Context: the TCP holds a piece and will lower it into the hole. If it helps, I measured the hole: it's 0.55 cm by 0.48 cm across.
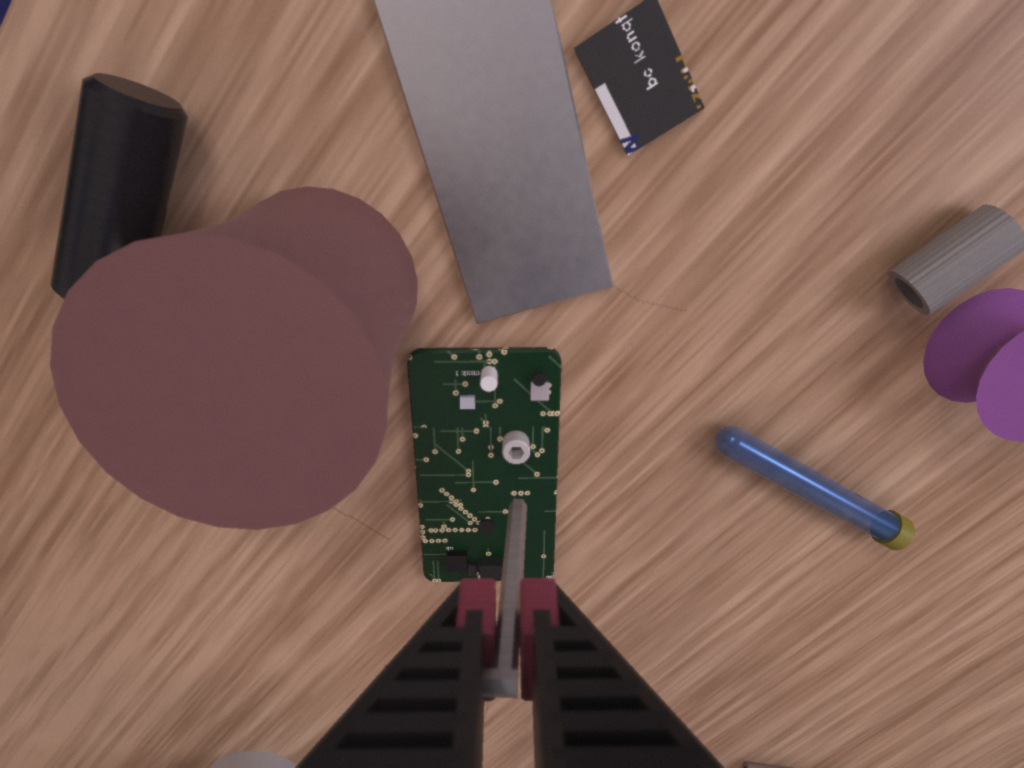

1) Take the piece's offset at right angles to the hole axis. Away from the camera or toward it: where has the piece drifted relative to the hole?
Toward it
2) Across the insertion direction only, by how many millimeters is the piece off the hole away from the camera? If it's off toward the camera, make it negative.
-7.4 mm
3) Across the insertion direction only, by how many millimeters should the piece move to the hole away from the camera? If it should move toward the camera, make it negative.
+7.4 mm
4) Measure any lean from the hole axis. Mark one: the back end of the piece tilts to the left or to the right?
left
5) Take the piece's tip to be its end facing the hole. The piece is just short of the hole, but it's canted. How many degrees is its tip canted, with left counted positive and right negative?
-4°
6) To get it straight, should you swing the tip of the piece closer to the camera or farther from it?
closer
